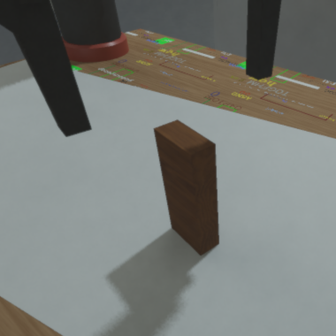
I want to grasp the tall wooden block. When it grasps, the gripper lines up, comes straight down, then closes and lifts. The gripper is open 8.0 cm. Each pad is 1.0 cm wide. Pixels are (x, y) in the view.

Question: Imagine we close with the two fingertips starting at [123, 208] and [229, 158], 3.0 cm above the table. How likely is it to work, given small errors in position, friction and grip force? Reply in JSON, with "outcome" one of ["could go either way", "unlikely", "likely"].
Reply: {"outcome": "could go either way"}
